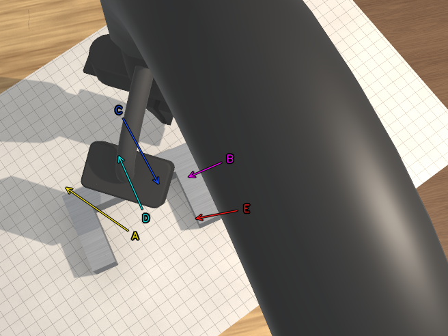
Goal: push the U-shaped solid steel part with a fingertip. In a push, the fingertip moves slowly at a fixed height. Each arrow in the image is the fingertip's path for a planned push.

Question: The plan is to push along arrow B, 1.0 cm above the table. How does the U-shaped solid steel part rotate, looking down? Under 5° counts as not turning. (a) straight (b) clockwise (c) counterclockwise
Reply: a
